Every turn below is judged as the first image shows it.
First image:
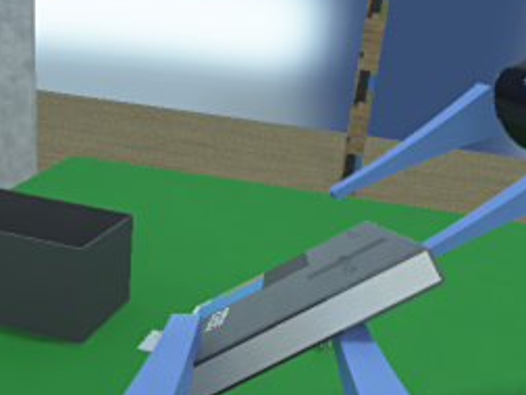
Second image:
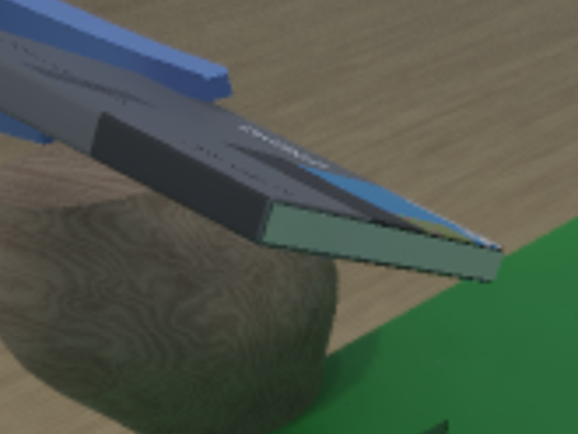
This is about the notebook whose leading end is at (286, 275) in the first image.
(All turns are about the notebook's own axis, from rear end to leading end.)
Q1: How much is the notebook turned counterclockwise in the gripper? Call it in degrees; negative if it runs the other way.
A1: 27
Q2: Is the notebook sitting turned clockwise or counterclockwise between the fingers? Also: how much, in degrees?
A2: 27 degrees counterclockwise
